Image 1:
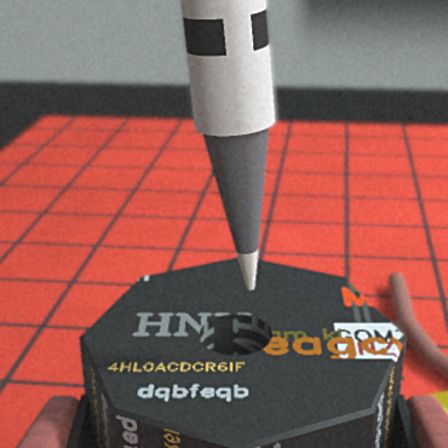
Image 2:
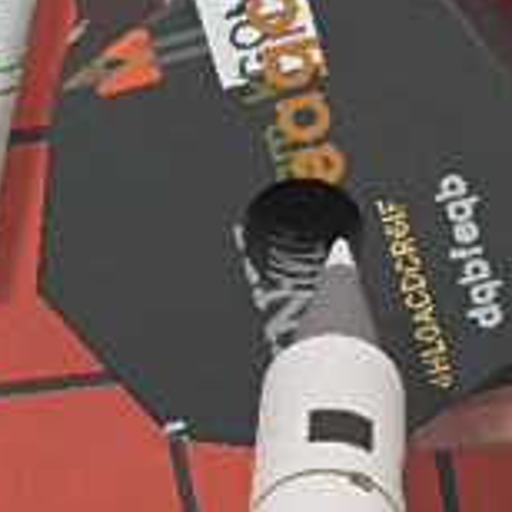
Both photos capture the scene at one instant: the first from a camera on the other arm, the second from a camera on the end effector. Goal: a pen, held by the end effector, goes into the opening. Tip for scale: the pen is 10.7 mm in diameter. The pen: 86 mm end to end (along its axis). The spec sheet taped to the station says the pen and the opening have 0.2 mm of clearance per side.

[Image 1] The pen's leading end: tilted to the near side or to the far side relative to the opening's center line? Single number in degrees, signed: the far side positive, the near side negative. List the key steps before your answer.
Leading end at (250, 288)
30 mm back along its center line: (231, 83)
If it were straight, that would be at (251, 86)
The difference has a component of 4.7 px to the far side
At about 2.41 px/mm, that's 4.7 / 2.41 = 2.0 mm
Its rear end leans asin(2.0 / 30) = 4° that way, so its leading end points to the near side
So: -4
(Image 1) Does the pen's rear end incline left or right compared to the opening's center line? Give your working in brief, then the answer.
Leading end at (250, 288)
30 mm back along its center line: (231, 83)
If it were straight, that would be at (251, 86)
The difference has a component of 20.6 px left
At about 7.76 px/mm, that's 20.6 / 7.76 = 2.7 mm
Its rear end leans asin(2.7 / 30) = 5° that way, so its leading end points right
So: Left
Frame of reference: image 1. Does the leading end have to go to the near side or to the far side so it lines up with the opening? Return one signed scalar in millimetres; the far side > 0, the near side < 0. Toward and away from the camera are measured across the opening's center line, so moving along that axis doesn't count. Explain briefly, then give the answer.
Image 1: leading end at (250, 288), opening at (235, 334)
Image 2: leading end at (341, 245), opening at (303, 234)
Let g be the gap along the axis, d the offset away from image 1's camera, and s the offset to the right in image 1
s ≈ 2.2 mm
In image 1 it looks 6.4 mm out along the axis: 0.83 g + 0.56 d - 0.01 s = 6.4
In image 2 it looks 3.2 mm across the axis (right is positive): -0.96 d - 0.27 s = 3.2
Solving: g = 10.4 mm, d = -4.0 mm
So: 4.0
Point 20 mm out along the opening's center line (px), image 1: (235, 216)
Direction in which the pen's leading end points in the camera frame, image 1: [0.09, 0.93, 0.36]
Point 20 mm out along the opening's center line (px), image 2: (303, 324)
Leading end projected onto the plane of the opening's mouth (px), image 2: (339, 201)
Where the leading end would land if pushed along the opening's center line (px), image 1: (250, 349)
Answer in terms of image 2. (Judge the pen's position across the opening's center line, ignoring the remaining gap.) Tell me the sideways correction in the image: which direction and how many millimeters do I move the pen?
Left, 3.3 mm
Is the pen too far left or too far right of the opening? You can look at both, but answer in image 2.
right
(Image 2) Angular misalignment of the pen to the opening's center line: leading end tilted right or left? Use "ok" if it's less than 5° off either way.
ok
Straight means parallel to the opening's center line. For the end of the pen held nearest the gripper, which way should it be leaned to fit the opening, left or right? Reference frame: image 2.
right
